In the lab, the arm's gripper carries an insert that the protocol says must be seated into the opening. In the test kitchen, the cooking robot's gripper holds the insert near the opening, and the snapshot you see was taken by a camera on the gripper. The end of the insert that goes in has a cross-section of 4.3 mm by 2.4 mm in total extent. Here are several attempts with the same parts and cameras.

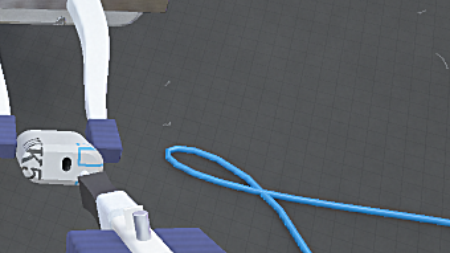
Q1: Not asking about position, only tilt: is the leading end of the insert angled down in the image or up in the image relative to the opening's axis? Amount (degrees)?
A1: 0 degrees
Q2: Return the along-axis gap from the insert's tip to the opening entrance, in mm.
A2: 28.7 mm

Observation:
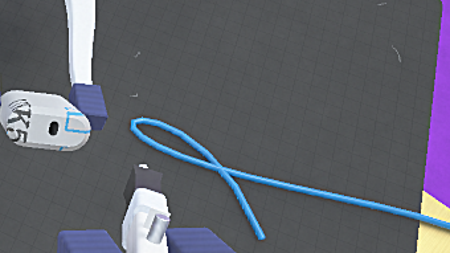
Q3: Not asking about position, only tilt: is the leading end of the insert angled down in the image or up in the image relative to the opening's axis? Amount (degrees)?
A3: 0 degrees
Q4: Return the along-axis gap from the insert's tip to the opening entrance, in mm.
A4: 26.1 mm
